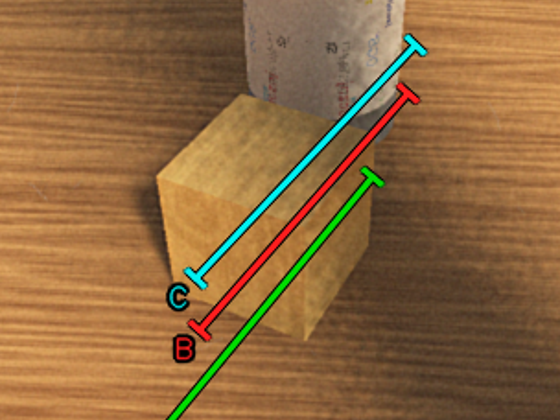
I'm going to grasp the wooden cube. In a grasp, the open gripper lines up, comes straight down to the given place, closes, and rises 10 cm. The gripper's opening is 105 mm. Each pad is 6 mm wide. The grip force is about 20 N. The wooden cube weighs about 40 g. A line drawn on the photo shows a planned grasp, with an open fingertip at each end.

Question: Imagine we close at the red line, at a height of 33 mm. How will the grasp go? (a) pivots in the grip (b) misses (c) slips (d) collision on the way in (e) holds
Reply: e
